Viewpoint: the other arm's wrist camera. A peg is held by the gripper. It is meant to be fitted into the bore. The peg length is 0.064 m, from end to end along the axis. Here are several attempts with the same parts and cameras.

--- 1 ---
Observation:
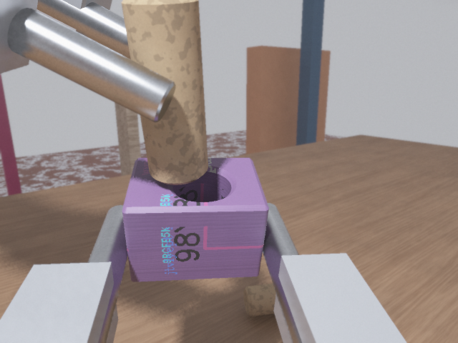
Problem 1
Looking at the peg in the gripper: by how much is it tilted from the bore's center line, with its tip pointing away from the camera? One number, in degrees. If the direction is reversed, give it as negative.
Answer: 0
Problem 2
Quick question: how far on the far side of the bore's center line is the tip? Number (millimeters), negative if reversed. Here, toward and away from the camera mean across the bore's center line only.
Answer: 3
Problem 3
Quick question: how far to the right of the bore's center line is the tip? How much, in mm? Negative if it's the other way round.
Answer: -9
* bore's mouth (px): (202, 182)
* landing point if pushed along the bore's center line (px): (179, 177)
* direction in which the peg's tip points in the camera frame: [0.02, 0.85, 0.52]

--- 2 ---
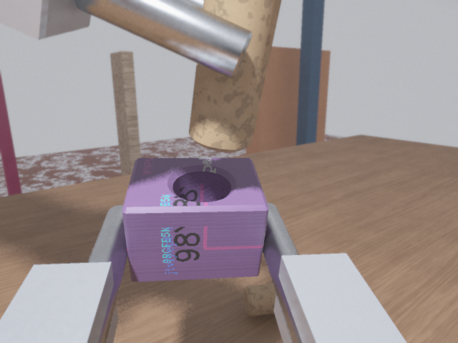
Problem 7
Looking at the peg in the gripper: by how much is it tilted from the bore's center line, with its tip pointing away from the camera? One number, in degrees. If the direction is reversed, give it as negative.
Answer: -3
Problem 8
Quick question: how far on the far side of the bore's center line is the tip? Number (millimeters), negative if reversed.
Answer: -2
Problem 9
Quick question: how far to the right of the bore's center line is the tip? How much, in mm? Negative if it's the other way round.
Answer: 6
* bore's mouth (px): (202, 182)
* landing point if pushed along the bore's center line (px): (217, 185)
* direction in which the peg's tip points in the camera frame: [-0.16, 0.87, 0.46]
